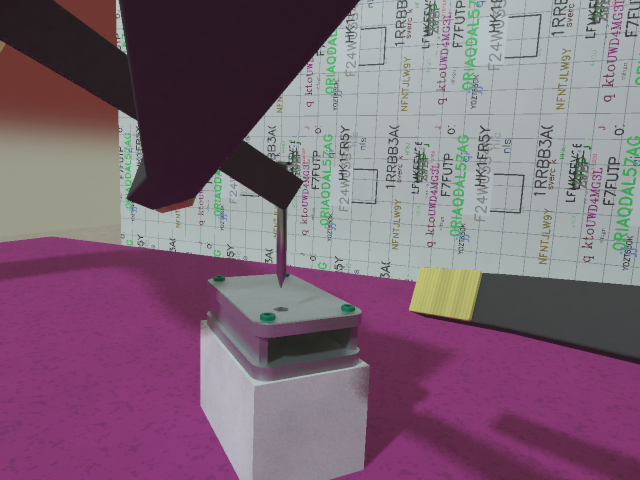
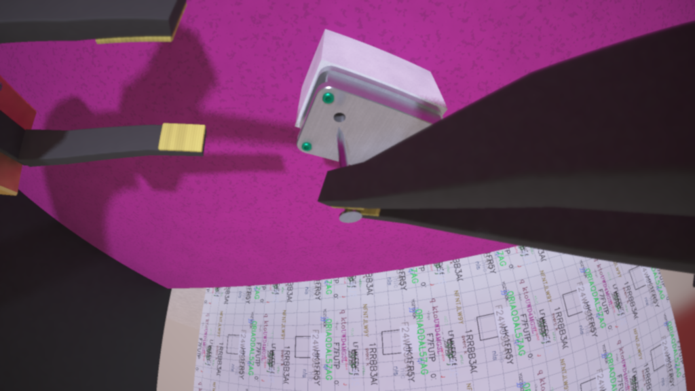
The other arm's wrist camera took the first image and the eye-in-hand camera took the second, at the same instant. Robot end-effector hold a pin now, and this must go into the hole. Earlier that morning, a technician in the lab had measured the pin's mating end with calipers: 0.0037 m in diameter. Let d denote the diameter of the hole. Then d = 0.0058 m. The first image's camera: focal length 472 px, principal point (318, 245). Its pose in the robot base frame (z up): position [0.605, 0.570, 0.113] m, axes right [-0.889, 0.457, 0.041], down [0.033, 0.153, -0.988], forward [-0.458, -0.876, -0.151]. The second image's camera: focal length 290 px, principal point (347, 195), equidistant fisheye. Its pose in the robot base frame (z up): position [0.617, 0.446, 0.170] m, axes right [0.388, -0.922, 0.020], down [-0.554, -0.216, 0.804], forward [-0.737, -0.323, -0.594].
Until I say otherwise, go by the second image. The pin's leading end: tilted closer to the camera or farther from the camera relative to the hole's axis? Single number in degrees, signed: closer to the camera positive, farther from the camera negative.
4
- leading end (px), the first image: (281, 288)
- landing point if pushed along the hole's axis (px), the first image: (280, 309)
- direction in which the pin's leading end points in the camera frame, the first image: [-0.02, 1.00, 0.04]
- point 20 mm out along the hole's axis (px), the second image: (339, 147)
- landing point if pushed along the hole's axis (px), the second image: (339, 116)
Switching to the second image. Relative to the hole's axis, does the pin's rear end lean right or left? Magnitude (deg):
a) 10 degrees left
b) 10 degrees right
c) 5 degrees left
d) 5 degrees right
d
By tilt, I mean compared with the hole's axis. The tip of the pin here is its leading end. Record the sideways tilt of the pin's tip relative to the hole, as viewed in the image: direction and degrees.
Left, 5°
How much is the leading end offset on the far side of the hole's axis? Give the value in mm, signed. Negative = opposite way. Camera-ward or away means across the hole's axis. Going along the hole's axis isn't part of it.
-1
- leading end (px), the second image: (339, 127)
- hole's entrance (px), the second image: (339, 117)
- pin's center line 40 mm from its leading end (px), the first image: (282, 177)
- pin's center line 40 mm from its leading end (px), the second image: (349, 205)
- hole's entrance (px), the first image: (281, 309)
